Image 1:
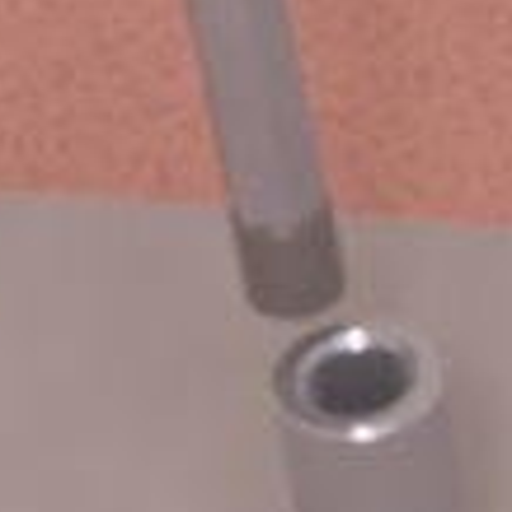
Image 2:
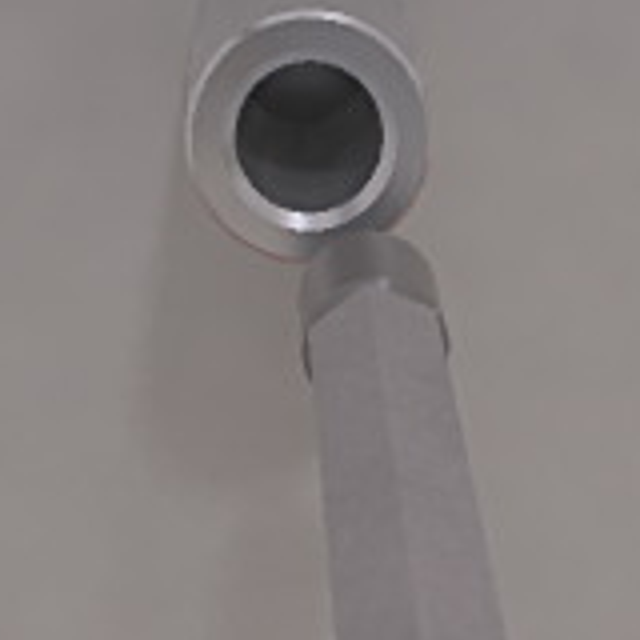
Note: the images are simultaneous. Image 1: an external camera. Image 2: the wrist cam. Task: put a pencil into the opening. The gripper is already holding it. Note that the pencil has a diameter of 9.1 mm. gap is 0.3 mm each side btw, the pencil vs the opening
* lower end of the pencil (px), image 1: (297,295)
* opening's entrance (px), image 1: (357,374)
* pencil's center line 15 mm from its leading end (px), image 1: (270,166)
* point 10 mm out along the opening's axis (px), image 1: (342,291)
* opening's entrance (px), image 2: (309,141)
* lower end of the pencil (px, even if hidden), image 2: (367,295)
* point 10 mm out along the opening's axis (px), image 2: (312,181)
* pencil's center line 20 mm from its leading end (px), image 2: (384,404)
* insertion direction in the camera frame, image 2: [-0.02, -0.52, 0.85]
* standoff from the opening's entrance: 3 mm
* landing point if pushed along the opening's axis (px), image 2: (366,284)
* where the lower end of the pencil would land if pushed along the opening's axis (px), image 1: (302,316)
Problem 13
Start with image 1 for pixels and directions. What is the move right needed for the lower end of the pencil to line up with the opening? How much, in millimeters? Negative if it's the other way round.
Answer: 4
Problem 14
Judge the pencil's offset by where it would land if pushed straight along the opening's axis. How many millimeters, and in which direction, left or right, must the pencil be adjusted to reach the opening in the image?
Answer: 4 mm, right
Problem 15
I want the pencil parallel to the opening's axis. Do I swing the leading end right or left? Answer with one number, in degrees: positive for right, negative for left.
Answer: -1
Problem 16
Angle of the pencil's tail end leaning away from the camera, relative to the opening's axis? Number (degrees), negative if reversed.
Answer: 1
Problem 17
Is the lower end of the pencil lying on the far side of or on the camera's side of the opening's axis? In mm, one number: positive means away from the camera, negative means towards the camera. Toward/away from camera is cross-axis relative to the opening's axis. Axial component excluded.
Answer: 9
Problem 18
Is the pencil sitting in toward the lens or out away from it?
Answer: out
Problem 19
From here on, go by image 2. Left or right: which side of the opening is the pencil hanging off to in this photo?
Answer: right
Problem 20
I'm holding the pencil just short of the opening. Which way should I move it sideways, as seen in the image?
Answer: Left.
